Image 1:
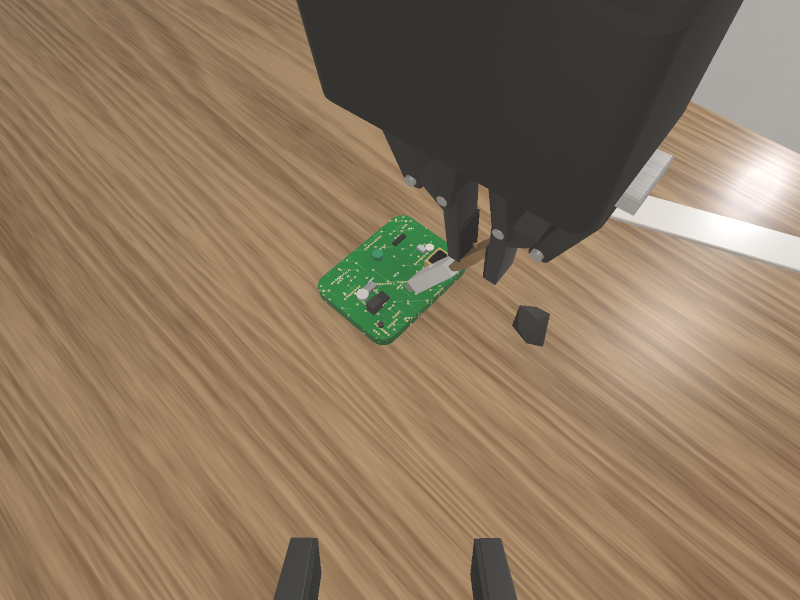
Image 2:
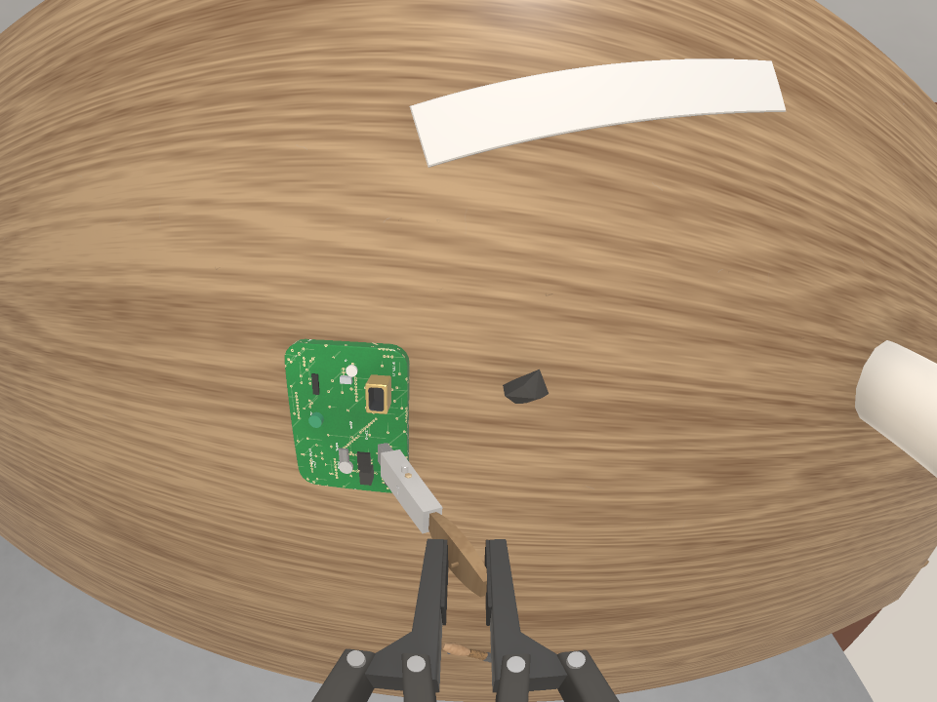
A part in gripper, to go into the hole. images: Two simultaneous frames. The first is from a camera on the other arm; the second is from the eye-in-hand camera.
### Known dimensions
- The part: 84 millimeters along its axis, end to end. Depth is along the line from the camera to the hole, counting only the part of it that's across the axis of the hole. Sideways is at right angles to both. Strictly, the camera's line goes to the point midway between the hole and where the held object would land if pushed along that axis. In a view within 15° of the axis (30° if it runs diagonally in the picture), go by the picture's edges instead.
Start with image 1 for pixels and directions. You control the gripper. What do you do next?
Swing the part's tail end 24.0° left and 19.7° farther from the camera, pivoting on its tip. Roll it 2.2° counterclockwise, as seen from its tail end. Move the part 13 mm right and 21 mm farther from the camera. Then slide it straight in.
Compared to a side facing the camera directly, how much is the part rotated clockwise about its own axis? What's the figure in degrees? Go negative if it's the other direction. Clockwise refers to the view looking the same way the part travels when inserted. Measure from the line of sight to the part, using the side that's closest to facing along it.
-12.9
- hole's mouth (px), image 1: [437, 257]
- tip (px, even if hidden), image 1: [412, 284]
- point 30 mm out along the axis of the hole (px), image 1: [441, 223]
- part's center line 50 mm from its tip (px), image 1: [455, 263]
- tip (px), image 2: [382, 452]
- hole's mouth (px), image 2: [376, 399]
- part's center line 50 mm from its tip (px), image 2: [432, 521]
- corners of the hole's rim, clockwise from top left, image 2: [368, 387], [383, 388], [383, 411], [369, 410]
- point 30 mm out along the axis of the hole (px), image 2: [359, 435]
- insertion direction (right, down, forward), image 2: [0.00, -0.34, 0.94]
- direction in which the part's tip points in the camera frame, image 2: [-0.51, -0.32, 0.80]
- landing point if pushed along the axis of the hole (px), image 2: [383, 449]
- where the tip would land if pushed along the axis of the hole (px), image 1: [412, 286]
